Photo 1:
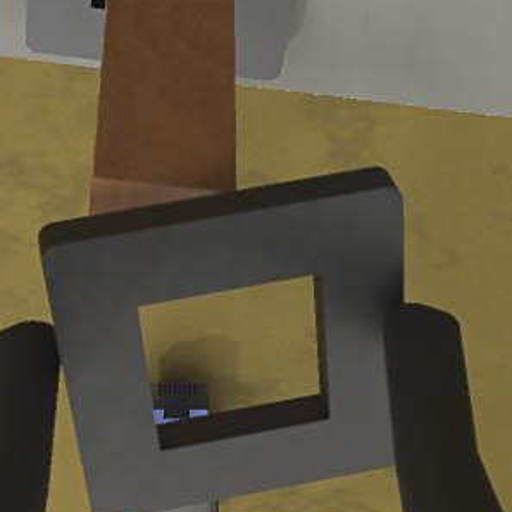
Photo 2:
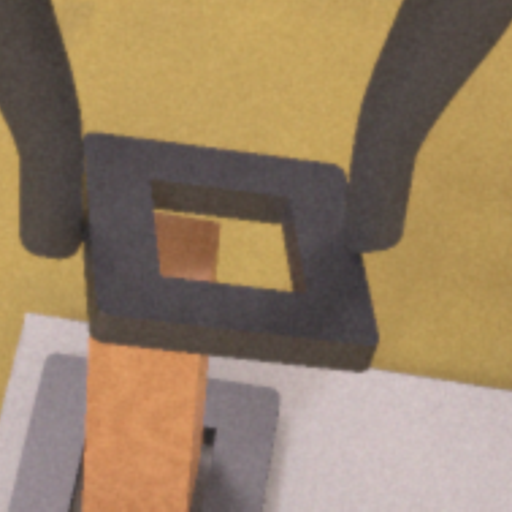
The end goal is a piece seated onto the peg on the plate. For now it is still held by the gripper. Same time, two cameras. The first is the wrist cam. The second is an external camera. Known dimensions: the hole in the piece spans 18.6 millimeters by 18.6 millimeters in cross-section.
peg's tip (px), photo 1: [156, 236]
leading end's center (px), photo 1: [229, 339]
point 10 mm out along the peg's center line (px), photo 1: [154, 307]
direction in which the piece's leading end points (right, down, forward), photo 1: [-0.18, -0.59, 0.79]
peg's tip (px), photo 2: [156, 258]
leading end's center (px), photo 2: [218, 263]
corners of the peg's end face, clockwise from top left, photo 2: [111, 204], [221, 222], [203, 313], [90, 295]
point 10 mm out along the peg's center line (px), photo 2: [159, 211]
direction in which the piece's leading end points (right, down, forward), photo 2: [-0.25, 0.83, 0.49]
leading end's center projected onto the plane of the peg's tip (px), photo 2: [214, 303]
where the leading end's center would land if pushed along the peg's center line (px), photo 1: [229, 281]

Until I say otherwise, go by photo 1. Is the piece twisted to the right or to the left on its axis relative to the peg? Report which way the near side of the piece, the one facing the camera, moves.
left

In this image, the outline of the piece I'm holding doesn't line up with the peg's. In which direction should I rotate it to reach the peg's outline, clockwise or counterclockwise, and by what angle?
Clockwise, 13°.

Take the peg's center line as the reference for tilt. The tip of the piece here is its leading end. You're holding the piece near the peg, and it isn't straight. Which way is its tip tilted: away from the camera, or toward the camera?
away

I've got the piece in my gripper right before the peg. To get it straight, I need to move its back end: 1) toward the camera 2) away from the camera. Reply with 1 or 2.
2

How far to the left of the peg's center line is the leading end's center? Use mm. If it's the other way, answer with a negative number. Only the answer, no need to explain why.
-7.9

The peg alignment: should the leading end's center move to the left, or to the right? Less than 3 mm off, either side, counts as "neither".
left

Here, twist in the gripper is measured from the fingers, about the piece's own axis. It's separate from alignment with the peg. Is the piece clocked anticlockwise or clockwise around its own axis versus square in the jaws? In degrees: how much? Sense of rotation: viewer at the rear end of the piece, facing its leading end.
anticlockwise, 1°

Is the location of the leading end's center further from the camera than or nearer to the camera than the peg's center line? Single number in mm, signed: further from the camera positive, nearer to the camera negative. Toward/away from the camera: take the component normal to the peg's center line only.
+6.6

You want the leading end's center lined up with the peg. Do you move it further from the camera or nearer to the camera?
nearer

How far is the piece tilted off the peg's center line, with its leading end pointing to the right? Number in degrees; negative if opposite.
-10
